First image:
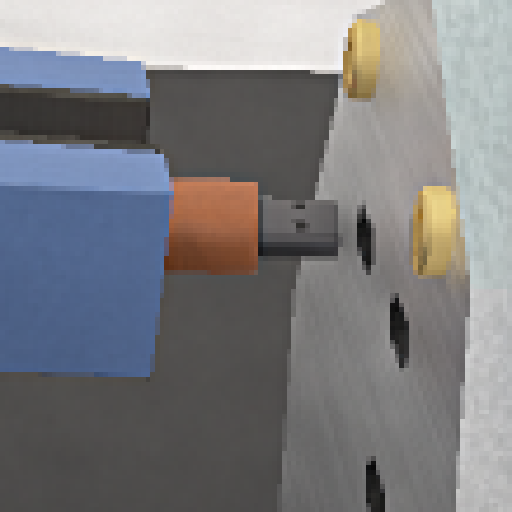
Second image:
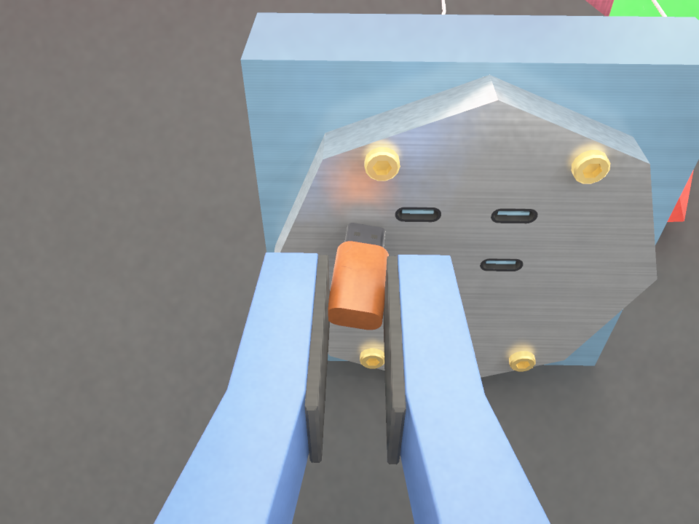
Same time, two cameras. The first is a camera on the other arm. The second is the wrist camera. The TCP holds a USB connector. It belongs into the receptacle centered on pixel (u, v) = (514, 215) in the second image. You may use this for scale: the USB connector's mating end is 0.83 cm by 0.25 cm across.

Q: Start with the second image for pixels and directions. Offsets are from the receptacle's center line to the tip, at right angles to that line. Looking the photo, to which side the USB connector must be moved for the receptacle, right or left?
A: Right
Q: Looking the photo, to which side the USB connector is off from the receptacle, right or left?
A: Left
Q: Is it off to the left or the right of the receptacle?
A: left
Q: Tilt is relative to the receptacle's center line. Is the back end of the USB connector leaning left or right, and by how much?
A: Left, 6°
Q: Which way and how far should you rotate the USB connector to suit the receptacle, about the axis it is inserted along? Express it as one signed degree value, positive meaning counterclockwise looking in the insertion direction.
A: +7°
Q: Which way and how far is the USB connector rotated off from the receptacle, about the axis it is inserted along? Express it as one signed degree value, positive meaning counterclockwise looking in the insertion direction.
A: -7°
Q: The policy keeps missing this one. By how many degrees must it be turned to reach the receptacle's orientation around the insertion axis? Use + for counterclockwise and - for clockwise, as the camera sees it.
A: 7°
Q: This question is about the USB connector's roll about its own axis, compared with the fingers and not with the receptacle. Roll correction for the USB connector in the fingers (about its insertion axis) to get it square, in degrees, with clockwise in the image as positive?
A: -6°
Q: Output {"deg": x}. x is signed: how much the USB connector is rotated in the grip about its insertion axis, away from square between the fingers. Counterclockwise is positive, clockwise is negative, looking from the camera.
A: {"deg": -6}
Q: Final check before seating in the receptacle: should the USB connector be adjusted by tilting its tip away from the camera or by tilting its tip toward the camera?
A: It should be adjusted by tilting its tip 4° away from the camera.
